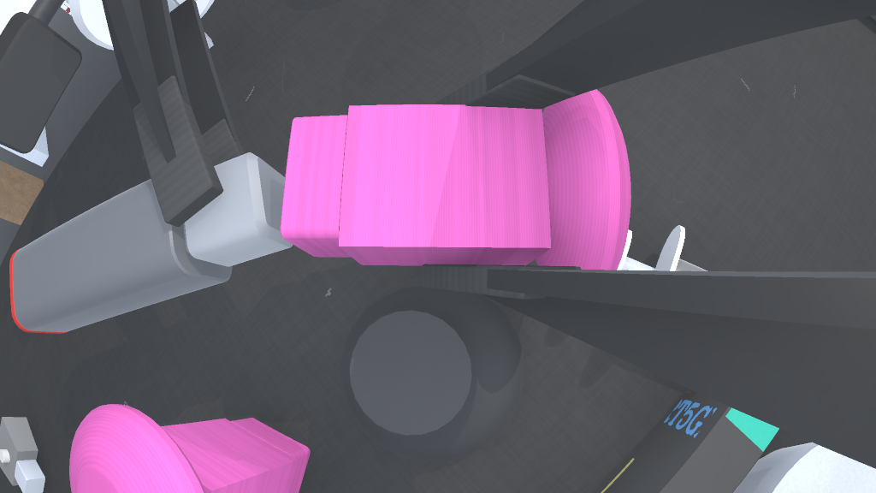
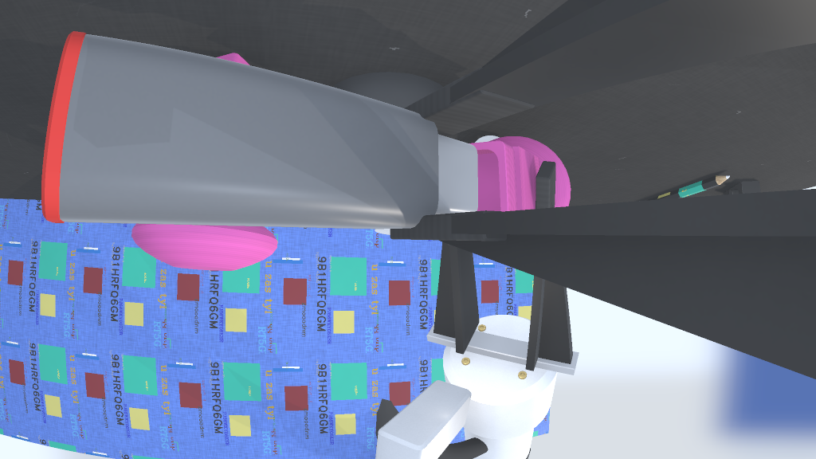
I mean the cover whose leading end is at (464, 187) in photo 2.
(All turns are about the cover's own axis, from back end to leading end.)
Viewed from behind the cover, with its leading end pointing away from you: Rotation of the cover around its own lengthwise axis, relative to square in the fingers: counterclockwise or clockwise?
clockwise

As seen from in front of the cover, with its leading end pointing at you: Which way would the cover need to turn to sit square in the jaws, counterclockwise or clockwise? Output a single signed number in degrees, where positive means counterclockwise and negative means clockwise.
-9
